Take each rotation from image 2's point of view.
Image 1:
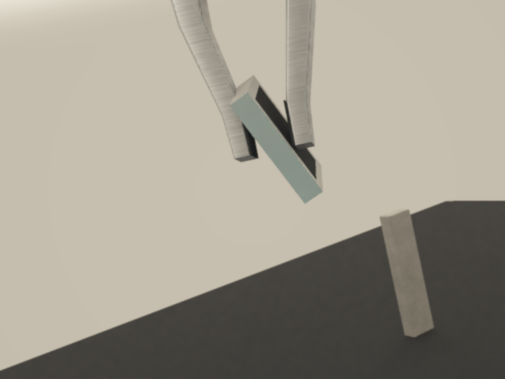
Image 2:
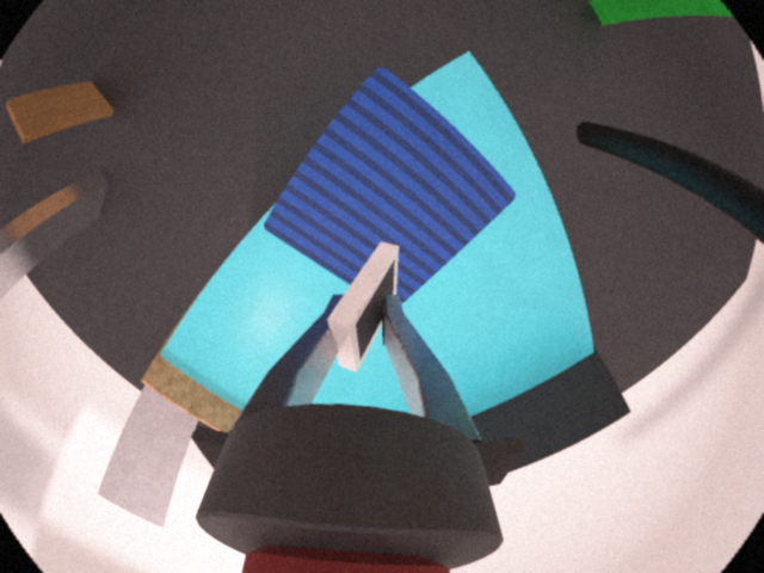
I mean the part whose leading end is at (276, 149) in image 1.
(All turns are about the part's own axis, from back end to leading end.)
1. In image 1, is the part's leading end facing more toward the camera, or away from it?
toward

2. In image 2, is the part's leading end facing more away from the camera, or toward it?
away

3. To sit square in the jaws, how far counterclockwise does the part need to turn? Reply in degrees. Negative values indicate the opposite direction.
23
